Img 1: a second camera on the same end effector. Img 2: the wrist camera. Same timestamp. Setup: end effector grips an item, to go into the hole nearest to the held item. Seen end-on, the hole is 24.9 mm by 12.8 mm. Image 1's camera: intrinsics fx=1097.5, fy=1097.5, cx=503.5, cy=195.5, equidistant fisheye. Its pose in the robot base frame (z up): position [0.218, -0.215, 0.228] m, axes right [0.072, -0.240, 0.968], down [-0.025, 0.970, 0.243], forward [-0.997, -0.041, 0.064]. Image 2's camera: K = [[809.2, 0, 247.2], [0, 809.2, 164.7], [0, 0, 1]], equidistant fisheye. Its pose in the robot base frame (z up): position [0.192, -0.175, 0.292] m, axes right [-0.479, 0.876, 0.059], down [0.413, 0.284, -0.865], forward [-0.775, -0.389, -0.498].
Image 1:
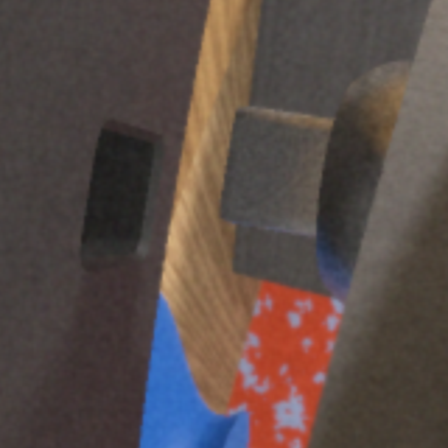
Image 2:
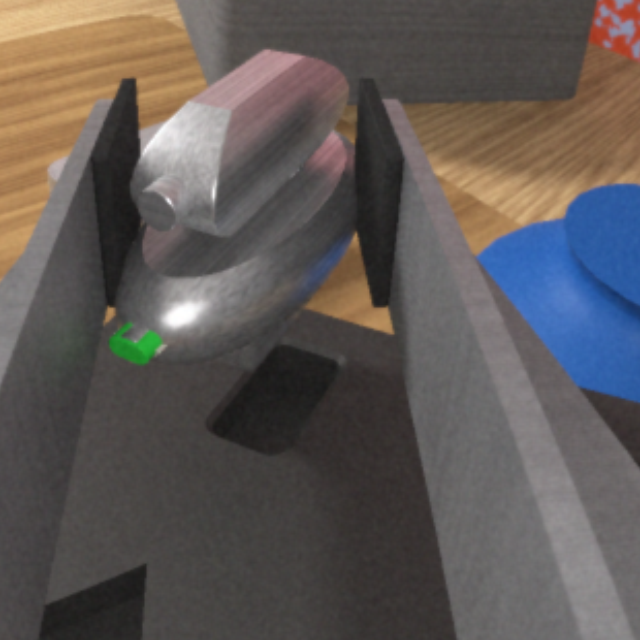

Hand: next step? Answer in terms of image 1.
Shift the item 5.0 mm down in the image and 1.7 mm toward the camera. Then push it straight in.
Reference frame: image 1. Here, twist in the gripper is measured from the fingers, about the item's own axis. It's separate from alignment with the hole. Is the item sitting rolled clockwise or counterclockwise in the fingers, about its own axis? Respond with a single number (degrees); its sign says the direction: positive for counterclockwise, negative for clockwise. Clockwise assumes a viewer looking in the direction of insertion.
-29.1
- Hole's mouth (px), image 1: (126, 197)
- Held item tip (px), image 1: (247, 169)
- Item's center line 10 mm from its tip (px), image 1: (340, 184)
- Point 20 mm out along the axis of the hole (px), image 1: (312, 229)
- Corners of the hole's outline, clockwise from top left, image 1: (102, 126), (164, 145), (146, 254), (80, 261)
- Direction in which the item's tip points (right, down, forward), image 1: [-0.99, -0.16, -0.05]
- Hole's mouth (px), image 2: (279, 392)
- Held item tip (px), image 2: (256, 320)
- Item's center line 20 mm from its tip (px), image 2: (253, 213)
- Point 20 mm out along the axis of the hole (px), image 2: (280, 294)
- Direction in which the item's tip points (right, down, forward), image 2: [0.03, 0.88, 0.48]
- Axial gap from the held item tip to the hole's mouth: 12.0 mm
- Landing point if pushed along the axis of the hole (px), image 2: (256, 376)
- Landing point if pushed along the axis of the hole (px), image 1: (138, 150)
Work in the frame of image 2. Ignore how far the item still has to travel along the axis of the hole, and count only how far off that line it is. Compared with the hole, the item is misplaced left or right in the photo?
Left
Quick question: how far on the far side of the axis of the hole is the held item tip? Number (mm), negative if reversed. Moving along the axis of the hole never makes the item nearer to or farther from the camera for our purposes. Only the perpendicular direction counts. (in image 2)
3.8
